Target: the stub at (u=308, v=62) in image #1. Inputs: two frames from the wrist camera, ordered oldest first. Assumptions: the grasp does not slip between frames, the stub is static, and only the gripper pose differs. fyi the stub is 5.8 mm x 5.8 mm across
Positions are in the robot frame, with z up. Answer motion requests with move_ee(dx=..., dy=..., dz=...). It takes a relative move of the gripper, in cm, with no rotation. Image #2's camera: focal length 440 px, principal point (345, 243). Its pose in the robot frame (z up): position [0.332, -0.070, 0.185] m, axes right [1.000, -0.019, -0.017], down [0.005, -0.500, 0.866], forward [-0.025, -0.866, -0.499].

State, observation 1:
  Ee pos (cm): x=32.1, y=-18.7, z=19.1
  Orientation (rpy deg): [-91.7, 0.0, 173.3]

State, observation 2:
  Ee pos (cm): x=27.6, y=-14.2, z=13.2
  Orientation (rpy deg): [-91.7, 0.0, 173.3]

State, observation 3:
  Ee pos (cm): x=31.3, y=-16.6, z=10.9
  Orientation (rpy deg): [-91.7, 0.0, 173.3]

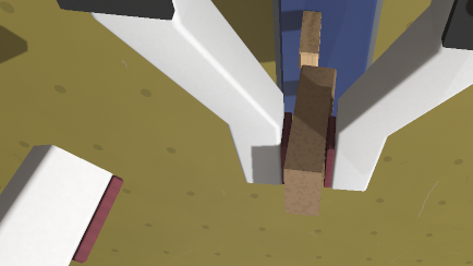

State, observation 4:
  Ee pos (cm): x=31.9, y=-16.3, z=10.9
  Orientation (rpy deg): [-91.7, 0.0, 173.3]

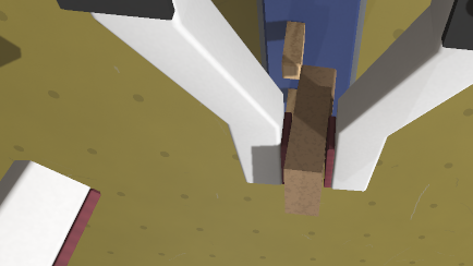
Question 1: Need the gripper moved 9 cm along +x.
move_ee(dx=9.0, dy=0.0, dz=0.0)

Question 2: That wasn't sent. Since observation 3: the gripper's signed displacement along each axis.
x=0.6, y=0.3, z=0.0
